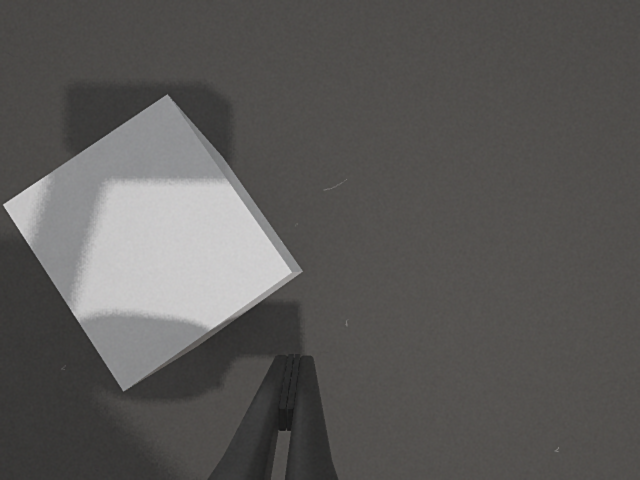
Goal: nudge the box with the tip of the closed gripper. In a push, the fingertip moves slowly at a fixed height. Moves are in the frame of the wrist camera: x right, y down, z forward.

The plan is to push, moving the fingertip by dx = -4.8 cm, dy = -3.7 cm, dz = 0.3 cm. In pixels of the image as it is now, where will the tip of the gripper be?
(173, 267)

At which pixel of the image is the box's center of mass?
(185, 245)

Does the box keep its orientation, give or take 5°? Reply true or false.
false

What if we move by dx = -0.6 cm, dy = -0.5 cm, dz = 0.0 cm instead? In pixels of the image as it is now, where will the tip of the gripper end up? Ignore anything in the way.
(279, 349)

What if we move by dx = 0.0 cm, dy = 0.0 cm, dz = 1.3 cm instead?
(296, 353)
